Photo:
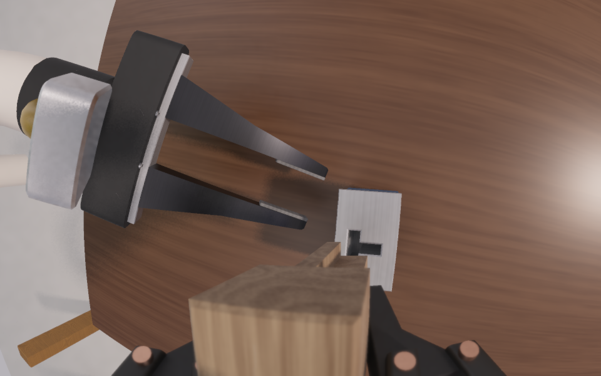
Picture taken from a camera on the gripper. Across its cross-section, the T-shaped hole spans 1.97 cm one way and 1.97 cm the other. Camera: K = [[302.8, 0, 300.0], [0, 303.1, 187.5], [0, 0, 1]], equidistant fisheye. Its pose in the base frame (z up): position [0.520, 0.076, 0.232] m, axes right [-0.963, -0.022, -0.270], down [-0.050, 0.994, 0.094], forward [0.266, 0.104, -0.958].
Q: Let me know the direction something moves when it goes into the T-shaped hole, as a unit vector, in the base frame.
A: [0.00, 0.14, -0.99]

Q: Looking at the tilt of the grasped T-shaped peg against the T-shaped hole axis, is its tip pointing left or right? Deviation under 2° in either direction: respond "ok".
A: ok

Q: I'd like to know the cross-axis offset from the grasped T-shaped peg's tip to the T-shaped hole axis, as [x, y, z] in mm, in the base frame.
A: [-6.1, -2.6, -0.4]

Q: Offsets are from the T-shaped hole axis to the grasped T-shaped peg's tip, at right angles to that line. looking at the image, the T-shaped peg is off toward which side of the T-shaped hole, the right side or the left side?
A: the left side

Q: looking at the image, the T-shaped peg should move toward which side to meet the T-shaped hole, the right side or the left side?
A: the right side

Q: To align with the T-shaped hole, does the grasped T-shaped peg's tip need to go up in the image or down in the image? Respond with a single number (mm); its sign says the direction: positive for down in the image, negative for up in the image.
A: -2.2

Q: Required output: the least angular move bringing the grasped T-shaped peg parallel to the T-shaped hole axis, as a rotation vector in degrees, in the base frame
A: [0, 0, 0]

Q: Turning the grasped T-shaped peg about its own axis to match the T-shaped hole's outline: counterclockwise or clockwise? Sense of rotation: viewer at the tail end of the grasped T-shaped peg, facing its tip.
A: clockwise

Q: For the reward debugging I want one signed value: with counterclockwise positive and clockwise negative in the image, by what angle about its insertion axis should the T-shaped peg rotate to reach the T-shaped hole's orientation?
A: -5.7°

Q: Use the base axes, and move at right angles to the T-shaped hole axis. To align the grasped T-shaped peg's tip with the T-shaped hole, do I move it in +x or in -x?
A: -x

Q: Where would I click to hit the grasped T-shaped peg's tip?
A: [347, 261]

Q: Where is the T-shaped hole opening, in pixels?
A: [363, 248]

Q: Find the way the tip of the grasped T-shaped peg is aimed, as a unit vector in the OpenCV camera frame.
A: [0.26, 0.04, 0.96]

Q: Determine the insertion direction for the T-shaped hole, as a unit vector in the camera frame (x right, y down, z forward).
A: [0.26, 0.05, 0.96]

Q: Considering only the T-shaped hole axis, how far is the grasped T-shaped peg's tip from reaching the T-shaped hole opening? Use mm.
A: Hard to tell from nearly end-on: probably 23 to 42 mm. A look from the side would help.

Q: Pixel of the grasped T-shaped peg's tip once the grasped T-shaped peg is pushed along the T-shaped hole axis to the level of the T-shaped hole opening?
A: [352, 252]

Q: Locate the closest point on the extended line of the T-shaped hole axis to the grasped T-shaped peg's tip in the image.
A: [360, 257]
